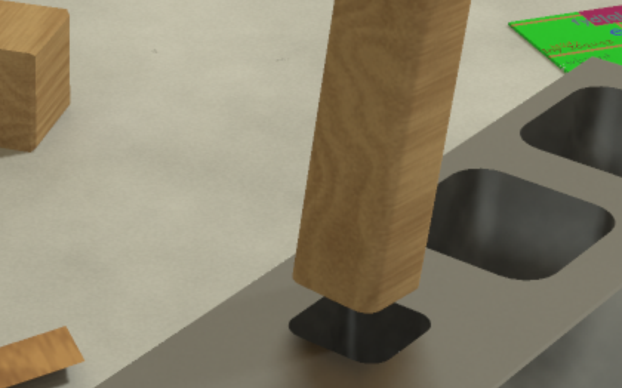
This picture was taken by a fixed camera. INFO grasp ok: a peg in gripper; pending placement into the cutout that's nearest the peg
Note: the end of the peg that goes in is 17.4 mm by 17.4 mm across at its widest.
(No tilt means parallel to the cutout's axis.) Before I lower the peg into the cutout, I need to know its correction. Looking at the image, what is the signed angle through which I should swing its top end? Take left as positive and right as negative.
5°
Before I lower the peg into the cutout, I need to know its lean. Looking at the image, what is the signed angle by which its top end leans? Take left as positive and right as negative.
-5°
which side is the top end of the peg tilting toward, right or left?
right
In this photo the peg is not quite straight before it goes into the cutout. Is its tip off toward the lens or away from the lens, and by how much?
Toward the lens, 3°
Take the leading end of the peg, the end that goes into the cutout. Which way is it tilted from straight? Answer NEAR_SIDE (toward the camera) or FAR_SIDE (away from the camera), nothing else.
NEAR_SIDE
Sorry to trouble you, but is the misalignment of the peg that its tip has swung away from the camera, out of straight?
No
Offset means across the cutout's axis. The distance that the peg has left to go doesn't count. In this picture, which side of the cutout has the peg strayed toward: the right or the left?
It has strayed toward the left.
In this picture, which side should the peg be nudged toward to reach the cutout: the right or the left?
It should be nudged toward the right.
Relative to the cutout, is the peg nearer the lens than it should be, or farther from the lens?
Farther
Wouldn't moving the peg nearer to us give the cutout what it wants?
Yes
